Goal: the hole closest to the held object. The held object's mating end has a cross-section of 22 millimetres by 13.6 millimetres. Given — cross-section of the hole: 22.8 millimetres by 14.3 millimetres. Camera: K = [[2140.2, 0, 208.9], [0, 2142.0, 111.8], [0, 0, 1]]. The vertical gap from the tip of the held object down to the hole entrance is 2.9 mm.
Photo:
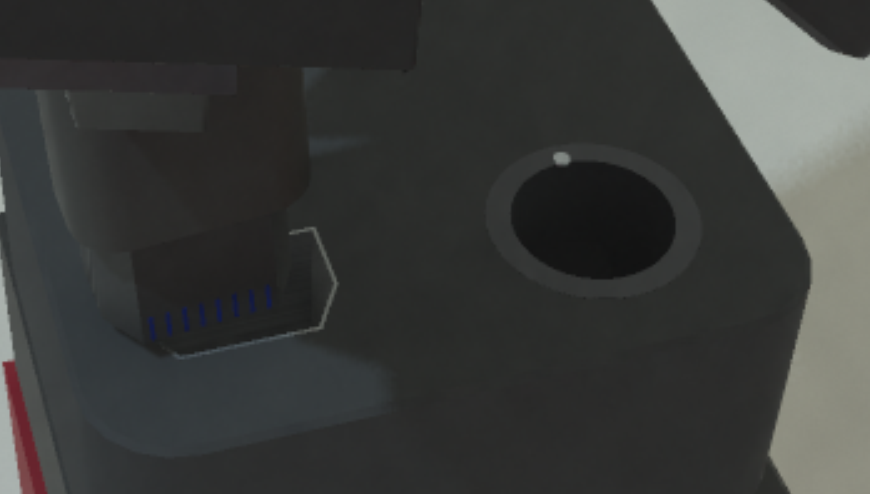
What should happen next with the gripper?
Swing the held object's back end 3° to the right and 3° toward the viewer, pivoting on its leading end. Turn it 3° clockwise, as seen from its back end. Shift the held object 4.3 mm to the right and 1.0 mm away from the viewer. Then guide it straight in.
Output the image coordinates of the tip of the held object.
(194, 285)
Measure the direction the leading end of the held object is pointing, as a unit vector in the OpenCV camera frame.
[0.08, 0.76, 0.65]
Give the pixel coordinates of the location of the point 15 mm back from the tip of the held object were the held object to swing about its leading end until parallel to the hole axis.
(190, 191)
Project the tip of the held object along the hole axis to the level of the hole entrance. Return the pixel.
(195, 302)
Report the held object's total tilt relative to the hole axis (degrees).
5
